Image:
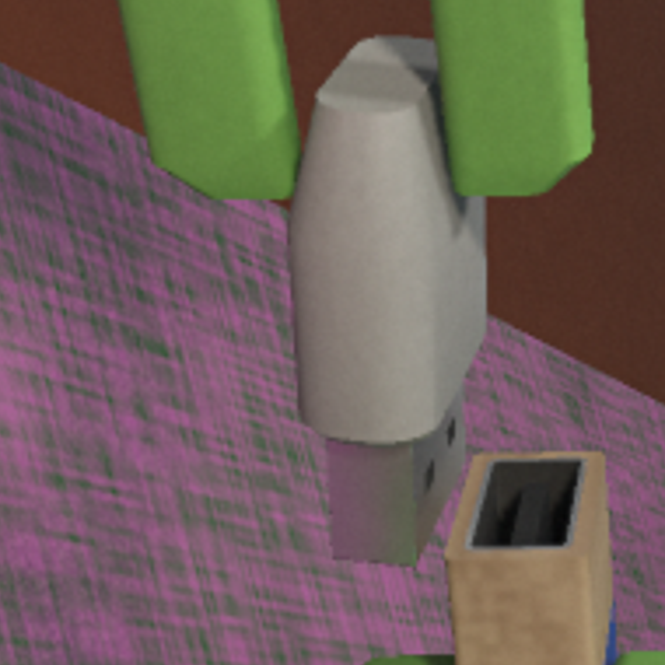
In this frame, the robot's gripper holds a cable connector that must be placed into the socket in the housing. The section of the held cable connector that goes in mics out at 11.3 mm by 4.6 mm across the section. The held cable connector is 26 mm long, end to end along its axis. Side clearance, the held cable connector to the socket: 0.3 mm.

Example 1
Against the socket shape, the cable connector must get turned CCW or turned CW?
CCW
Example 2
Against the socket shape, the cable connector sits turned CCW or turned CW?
CW
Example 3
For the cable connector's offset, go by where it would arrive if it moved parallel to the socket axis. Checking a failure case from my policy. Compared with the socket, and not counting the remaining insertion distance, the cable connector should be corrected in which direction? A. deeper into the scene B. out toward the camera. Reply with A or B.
A
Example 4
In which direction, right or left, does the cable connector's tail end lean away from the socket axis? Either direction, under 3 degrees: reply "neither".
Right
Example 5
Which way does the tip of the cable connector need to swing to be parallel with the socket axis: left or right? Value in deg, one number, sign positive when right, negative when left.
+4
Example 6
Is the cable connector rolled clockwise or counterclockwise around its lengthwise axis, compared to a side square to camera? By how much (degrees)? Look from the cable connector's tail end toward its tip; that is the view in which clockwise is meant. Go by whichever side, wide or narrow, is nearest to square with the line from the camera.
Clockwise, 16 degrees
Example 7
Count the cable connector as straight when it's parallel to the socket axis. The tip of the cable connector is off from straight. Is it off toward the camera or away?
away
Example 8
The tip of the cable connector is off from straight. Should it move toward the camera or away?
toward
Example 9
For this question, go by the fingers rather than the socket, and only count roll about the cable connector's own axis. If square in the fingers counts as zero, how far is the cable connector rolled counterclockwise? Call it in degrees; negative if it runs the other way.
-7
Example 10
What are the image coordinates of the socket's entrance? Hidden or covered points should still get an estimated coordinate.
x=528, y=502
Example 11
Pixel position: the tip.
x=401, y=512
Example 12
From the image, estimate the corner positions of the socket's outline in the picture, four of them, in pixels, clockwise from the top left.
x=493, y=462, x=581, y=460, x=565, y=546, x=470, y=548
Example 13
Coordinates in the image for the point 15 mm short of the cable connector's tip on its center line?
x=392, y=267
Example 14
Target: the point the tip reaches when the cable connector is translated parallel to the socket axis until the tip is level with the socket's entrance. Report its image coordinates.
x=403, y=531
